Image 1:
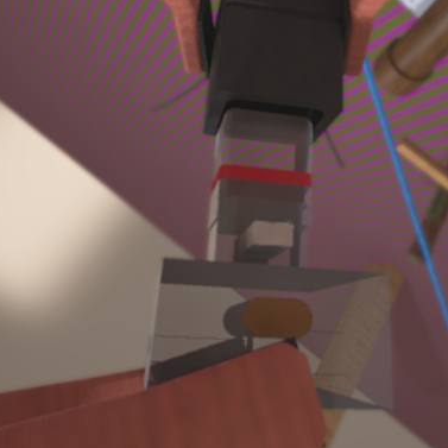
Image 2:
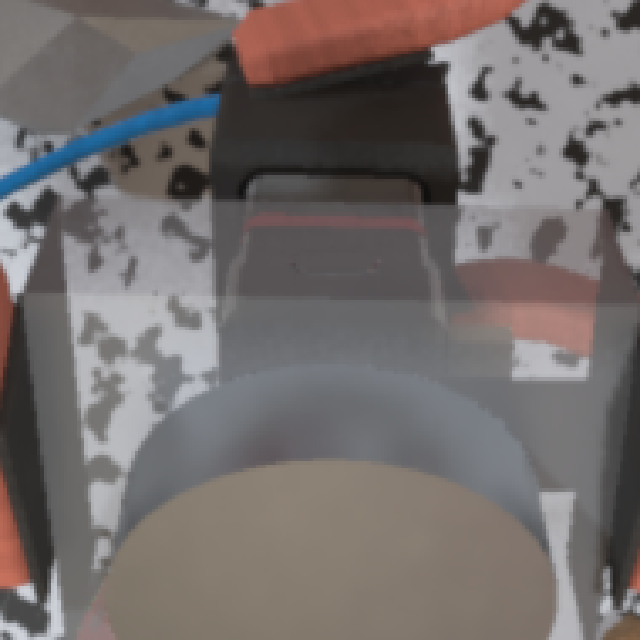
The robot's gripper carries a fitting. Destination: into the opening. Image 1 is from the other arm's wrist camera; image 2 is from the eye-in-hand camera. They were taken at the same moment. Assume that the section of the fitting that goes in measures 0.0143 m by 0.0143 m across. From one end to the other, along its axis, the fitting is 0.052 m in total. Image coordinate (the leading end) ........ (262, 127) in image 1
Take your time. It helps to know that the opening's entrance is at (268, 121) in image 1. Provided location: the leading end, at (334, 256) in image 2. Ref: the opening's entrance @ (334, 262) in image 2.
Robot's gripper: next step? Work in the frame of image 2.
Move the fitting 0.0010 m away from the viewer. Then guide it straight in.
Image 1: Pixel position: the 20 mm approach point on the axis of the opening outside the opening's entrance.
(261, 240)
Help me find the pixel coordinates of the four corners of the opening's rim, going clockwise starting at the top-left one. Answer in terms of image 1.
(227, 97), (328, 110), (302, 142), (215, 131)
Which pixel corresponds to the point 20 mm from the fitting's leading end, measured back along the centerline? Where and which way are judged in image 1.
(255, 247)
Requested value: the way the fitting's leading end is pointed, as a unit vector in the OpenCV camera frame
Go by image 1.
[0.04, -0.92, 0.40]
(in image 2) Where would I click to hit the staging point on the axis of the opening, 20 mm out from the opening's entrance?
(333, 368)
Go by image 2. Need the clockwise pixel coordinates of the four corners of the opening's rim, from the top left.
(235, 165), (433, 170), (425, 351), (242, 348)
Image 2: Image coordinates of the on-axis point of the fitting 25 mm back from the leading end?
(334, 394)
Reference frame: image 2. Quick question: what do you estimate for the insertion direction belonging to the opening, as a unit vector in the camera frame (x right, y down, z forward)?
[-0.04, -0.62, 0.79]
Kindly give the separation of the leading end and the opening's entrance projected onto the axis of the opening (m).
0.0011
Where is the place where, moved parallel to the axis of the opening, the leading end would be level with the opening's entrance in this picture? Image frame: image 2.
(334, 251)
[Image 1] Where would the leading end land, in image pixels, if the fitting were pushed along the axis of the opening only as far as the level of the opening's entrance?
(263, 121)
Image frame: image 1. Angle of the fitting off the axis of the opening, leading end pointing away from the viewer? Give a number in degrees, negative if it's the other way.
0
